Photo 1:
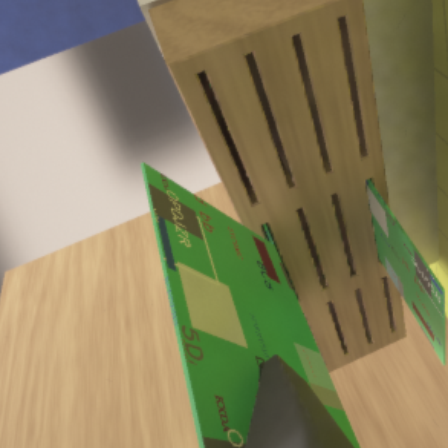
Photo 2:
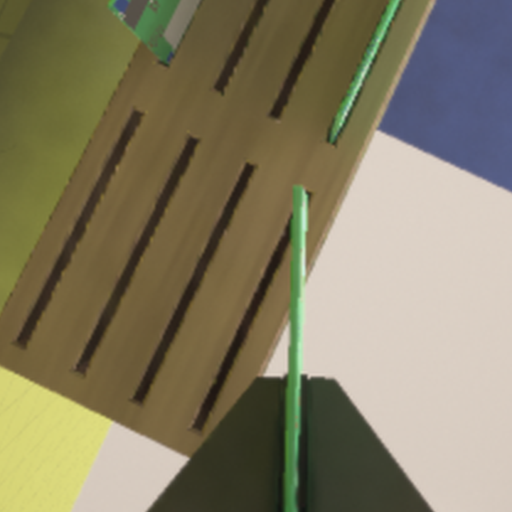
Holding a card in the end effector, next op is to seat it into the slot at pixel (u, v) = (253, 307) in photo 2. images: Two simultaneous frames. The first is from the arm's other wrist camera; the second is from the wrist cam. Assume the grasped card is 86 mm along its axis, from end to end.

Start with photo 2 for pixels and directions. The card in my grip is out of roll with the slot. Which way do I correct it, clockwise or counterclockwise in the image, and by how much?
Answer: Clockwise, by 24°.
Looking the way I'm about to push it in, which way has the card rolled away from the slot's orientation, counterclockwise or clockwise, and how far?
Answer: Counterclockwise, 24°.
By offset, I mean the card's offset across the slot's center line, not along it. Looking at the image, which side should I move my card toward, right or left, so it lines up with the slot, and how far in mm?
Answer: Left, 10.5 mm
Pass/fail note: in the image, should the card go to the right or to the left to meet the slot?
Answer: To the left
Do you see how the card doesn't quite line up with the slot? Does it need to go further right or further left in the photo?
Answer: It needs to go further left.
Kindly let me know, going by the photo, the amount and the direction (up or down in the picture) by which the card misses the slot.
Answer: Down, 3.4 mm
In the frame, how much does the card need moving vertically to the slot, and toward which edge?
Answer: 3.4 mm, toward the top edge
